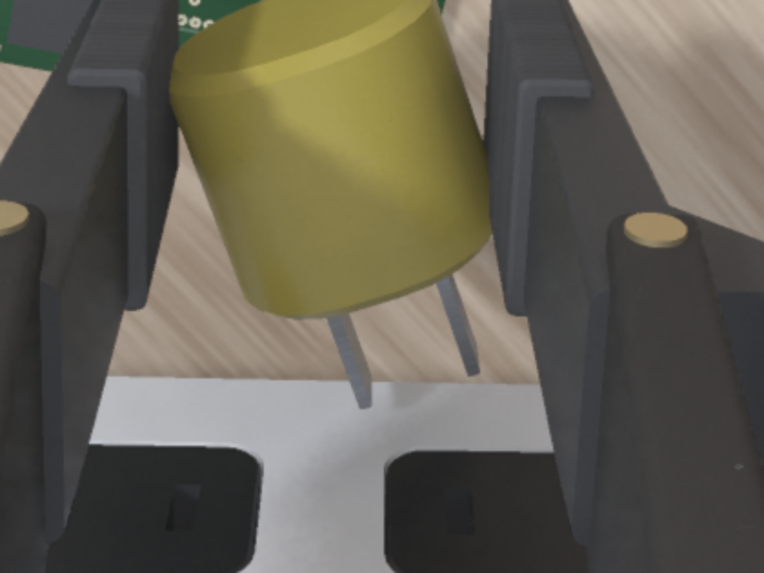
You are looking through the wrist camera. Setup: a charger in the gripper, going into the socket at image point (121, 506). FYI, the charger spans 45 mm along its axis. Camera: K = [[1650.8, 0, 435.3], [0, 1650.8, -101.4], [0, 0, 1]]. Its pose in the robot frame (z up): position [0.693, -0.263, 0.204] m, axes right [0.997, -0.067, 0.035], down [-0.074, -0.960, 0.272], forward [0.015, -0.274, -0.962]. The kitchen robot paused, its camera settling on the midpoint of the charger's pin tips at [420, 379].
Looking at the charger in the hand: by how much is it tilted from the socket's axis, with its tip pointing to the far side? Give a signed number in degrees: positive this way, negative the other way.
-2
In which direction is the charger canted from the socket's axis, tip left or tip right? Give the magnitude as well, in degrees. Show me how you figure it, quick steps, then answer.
Tip at [420, 379]
30 mm back along its center line: [337, 145]
If it were straight, that would be at [431, 135]
The difference has a component of 92.6 px left
At about 9.16 px/mm, that's 92.6 / 9.16 = 10.1 mm
Its rear end leans asin(10.1 / 30) = 20° that way, so its tip points right
Answer: Right, 20°
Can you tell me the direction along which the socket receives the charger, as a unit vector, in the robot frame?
[-0.11, -0.99, 0.00]
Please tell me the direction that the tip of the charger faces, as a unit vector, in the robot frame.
[0.23, -0.97, 0.02]
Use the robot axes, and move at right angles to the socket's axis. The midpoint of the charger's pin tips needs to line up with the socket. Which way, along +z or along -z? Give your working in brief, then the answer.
Move right ≈ -31.9 mm, along [0.99, -0.11, -0.04]
Move to the far side ≈ -16.1 mm, along [-0.04, 0.00, -1.00]
z: -31.9 × -0.04 + -16.1 × -1.0 = 17.4 mm
Answer: +z
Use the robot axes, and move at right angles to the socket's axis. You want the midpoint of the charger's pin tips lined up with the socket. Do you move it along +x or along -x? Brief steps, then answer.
Move right ≈ -31.9 mm, along [0.99, -0.11, -0.04]
Move to the far side ≈ -16.1 mm, along [-0.04, 0.00, -1.00]
x: -31.9 × 0.99 + -16.1 × -0.04 = -30.9 mm
Answer: -x
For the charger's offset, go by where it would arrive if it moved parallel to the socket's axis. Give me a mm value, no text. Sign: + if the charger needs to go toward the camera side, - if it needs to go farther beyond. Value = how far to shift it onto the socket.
16.1
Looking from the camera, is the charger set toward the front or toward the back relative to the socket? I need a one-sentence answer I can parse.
It is set toward the back.
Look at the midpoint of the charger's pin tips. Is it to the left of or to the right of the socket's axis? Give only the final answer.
Right
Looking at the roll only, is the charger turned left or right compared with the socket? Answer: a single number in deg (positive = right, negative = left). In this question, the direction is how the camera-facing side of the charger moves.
1
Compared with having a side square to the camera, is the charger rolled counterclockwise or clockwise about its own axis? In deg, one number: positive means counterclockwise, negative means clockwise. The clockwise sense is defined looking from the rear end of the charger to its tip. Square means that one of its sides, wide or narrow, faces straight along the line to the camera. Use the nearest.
-8
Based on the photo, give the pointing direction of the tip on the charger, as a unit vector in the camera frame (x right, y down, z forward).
[0.30, 0.92, 0.25]
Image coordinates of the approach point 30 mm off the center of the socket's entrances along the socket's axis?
[119, 243]
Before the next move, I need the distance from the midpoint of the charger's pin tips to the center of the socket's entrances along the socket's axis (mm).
4.7 mm
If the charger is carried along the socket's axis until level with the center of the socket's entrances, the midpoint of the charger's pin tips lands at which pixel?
[418, 415]
